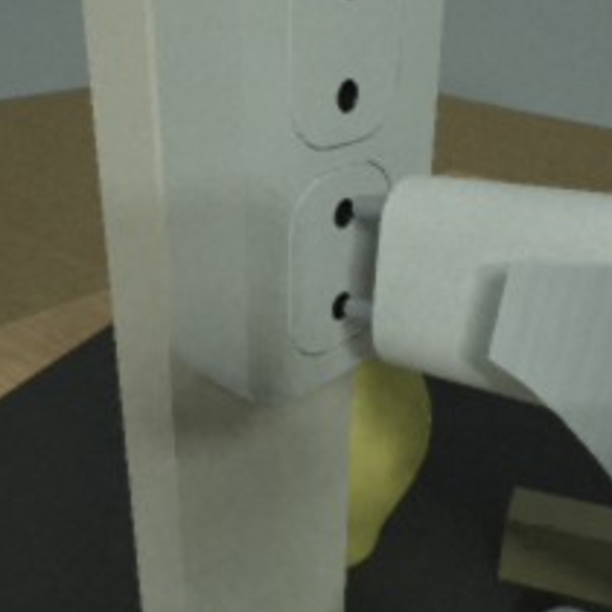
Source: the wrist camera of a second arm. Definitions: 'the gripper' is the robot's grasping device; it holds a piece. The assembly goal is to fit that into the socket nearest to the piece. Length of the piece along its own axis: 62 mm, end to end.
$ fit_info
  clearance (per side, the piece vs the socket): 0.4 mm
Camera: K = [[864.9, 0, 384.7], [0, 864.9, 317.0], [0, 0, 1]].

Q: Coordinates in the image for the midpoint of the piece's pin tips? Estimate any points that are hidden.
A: (354, 257)
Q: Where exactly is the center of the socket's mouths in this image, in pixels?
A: (343, 260)
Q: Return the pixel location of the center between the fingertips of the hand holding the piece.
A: (560, 294)
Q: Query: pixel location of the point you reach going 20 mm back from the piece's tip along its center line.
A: (441, 273)
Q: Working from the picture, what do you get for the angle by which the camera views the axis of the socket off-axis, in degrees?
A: 53
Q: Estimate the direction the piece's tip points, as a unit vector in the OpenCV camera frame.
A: [-0.78, -0.18, 0.59]
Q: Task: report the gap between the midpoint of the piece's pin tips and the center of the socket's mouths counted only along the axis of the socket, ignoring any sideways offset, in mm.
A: 3.2
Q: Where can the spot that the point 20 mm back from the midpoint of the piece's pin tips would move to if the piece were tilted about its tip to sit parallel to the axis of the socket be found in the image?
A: (441, 287)
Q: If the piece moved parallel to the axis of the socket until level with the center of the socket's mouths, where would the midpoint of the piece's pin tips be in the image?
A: (341, 252)
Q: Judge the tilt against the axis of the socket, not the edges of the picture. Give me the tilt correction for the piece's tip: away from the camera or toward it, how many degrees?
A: Toward the camera, 3°
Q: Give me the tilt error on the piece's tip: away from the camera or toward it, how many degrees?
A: Away from the camera, 3°
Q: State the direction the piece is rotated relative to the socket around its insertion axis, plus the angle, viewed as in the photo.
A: clockwise, 13°
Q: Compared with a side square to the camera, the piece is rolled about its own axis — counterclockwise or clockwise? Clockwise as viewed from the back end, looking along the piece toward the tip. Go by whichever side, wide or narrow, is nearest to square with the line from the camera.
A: Counterclockwise
